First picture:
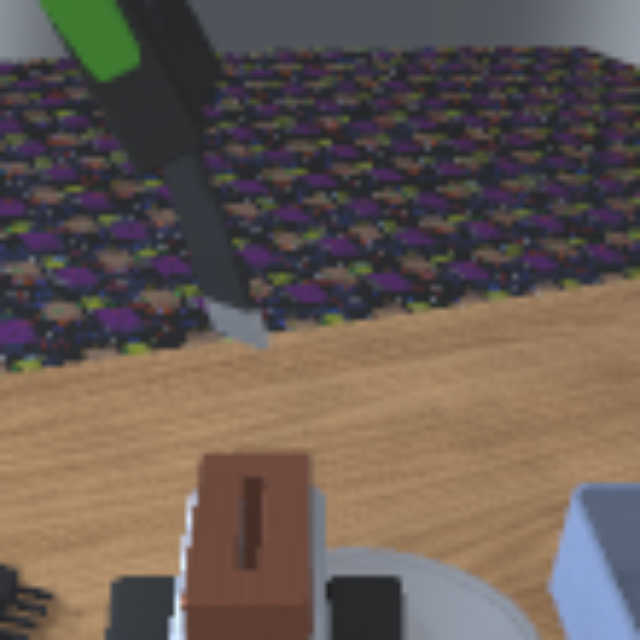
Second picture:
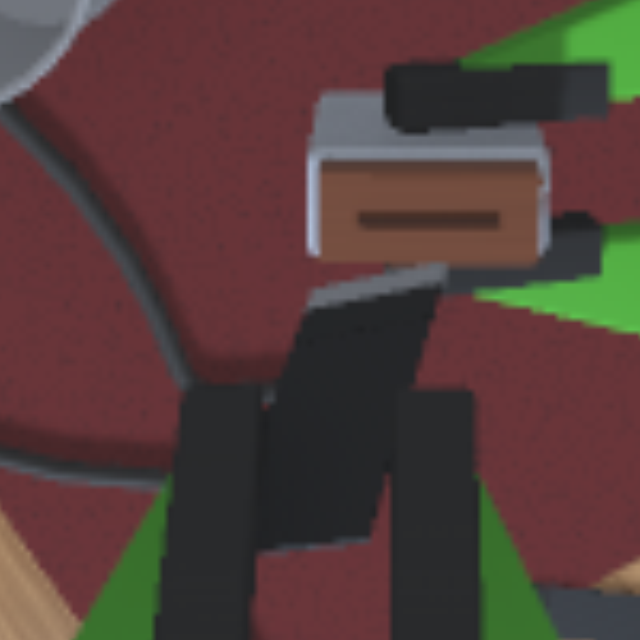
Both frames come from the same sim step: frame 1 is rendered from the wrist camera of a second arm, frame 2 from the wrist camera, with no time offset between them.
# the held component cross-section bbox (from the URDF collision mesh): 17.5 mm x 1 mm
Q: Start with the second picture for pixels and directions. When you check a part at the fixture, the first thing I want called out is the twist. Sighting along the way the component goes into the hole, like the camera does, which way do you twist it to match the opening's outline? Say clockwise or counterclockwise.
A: clockwise
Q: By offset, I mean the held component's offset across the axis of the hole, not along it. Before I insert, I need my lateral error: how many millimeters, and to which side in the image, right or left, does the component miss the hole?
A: 6 mm, left
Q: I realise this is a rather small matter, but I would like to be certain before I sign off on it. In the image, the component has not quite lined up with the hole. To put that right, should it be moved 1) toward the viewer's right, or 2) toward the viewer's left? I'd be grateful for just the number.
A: 1
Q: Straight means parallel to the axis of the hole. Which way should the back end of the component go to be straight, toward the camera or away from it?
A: Toward the camera, by 17°.
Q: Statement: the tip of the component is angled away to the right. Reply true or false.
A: true
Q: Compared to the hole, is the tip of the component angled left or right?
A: Right.
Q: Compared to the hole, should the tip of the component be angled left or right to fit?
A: Left.
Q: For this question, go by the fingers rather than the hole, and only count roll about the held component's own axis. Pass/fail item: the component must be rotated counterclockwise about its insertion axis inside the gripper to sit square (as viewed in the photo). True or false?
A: False
